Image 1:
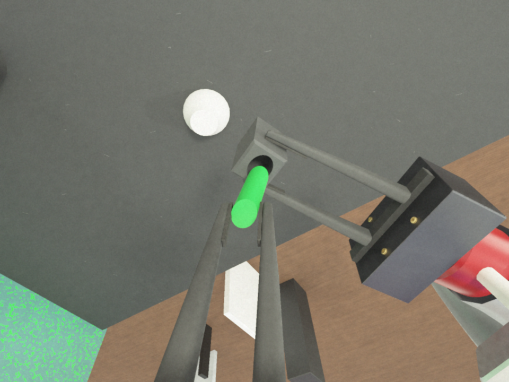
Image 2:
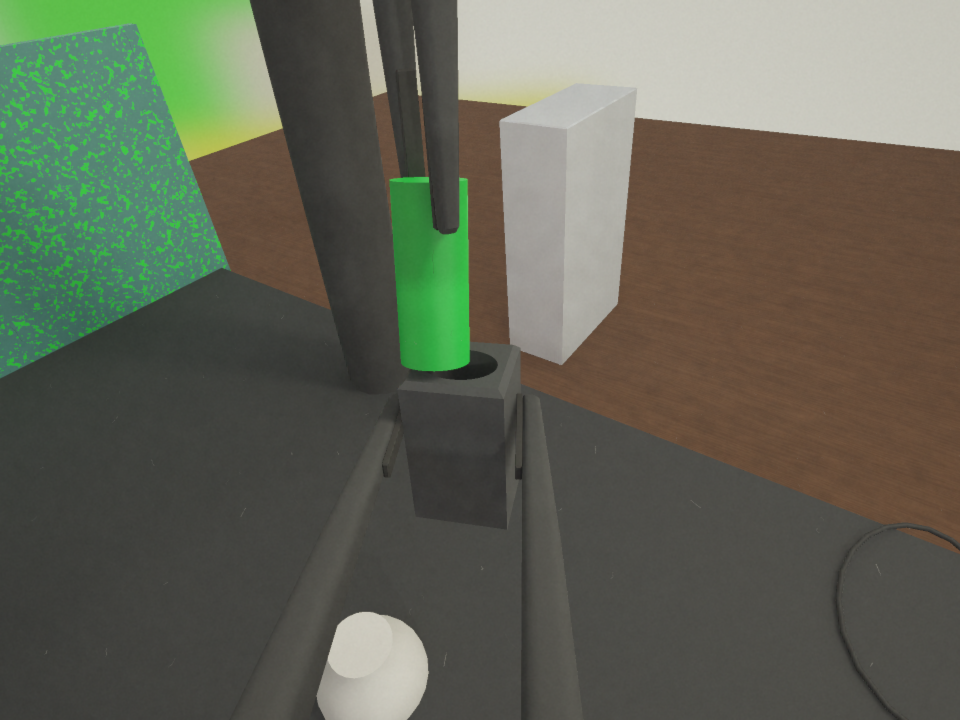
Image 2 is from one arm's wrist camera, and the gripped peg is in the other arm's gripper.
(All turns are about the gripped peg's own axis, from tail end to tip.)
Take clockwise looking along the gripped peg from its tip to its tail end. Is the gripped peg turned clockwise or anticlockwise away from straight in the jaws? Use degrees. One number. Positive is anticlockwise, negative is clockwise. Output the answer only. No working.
23.5
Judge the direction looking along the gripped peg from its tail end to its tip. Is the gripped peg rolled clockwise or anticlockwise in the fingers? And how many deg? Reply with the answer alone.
23.5° clockwise
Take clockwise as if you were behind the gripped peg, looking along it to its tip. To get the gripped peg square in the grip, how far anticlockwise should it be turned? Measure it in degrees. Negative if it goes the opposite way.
23.5
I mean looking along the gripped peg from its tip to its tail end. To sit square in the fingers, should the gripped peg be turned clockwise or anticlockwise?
clockwise
